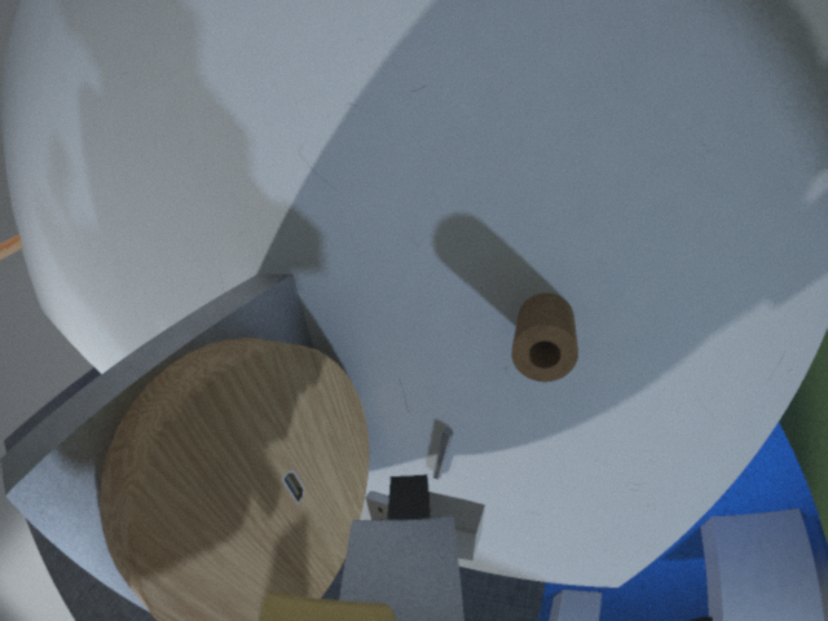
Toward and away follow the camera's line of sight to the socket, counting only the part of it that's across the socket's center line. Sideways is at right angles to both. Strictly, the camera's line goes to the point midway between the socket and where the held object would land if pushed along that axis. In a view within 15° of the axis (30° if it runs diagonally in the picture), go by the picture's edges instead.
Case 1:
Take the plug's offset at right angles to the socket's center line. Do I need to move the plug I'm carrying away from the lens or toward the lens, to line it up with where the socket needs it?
I need to move it away from the lens.
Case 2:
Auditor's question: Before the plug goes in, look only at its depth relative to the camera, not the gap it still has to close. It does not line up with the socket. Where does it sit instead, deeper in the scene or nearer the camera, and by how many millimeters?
Nearer the camera, 6 mm
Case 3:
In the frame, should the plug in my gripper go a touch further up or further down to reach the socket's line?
down
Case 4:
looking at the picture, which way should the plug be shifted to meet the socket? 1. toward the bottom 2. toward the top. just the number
1
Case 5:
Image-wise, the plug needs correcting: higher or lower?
Lower
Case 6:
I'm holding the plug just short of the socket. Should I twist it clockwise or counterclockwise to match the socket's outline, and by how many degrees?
Counterclockwise, 6 degrees.
